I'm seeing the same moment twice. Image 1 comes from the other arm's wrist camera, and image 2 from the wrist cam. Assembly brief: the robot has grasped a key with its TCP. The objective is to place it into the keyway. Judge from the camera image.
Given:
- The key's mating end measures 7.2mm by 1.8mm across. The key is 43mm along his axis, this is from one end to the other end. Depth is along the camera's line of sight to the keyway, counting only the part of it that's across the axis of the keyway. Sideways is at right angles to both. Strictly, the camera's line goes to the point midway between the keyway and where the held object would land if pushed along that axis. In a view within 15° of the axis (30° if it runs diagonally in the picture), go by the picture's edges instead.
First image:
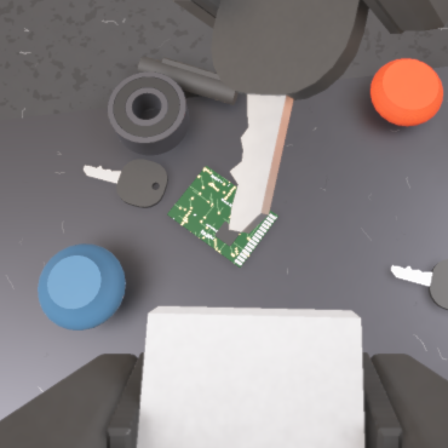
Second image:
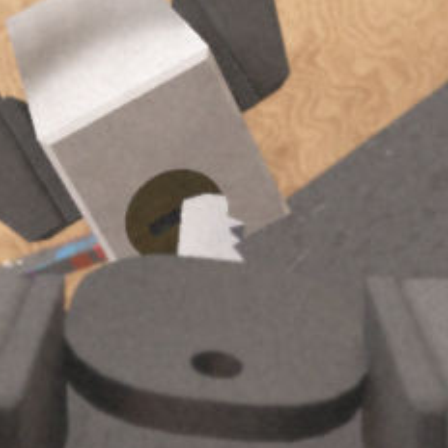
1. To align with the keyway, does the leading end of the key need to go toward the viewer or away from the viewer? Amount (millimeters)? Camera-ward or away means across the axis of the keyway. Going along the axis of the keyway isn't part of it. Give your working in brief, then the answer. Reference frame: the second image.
The second image: tip at (214, 202), keyway at (175, 216)
The first image: tip at (239, 231), keyway at (273, 324)
Let g be the gap along the axis, d the offset away from the second image's camera, and s the offset to the right in the second image
s ≈ 4.8 mm
In the second image it looks 0.7 mm out along the axis: 0.51 g + 0.86 d - 0.03 s = 0.7
In the first image it looks 12.2 mm out along the axis: 1.0 g - 0.1 d = 12.2
Solving: g = 11.6 mm, d = -5.9 mm
So: away, 5.9 mm

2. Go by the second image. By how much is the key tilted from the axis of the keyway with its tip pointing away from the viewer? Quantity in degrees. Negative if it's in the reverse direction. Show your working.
Tip at (214, 202)
30 mm back along its center line: (214, 329)
If it were straight, that would be at (313, 362)
The difference has a component of 69.0 px toward the viewer
At about 9.74 px/mm, that's 69.0 / 9.74 = 7.1 mm
Its rear end leans asin(7.1 / 30) = 14° that way, so its tip points away from the viewer
So: +14

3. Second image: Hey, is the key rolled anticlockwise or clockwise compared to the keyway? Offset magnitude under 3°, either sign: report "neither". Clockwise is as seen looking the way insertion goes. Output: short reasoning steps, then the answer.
Across its tip, its midline runs from (205, 201) to (224, 203)
Matched to the keyway, that would run from (206, 206) to (223, 198)
So it's rolled about 32° clockwise
So: clockwise

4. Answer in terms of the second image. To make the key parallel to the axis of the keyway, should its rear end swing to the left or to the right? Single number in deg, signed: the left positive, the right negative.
-11

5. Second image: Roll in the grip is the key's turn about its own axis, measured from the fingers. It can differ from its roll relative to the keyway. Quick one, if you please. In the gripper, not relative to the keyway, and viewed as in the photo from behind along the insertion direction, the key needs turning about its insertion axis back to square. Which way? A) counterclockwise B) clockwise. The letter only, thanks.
A

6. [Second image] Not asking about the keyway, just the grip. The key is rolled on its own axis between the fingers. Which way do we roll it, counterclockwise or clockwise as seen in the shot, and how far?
Counterclockwise, 6°

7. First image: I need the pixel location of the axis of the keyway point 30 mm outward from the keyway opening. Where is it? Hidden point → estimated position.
(277, 126)

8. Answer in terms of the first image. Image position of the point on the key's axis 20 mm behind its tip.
(270, 89)

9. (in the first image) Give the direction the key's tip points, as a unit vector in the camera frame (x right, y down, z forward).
[-0.21, 0.97, -0.08]

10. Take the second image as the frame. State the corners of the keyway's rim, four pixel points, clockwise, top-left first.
(146, 225), (198, 195), (205, 208), (153, 237)

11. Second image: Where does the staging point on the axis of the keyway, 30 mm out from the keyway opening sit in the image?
(250, 359)

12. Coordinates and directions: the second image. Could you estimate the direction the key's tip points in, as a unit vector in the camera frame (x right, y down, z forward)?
[0.01, -0.13, 0.99]

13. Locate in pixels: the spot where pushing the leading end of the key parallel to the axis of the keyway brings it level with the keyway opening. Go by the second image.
(188, 160)

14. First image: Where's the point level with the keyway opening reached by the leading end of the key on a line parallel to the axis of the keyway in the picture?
(235, 318)

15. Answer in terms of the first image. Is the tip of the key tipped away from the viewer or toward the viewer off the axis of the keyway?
away

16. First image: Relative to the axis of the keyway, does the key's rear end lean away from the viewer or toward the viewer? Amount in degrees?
toward, 14°
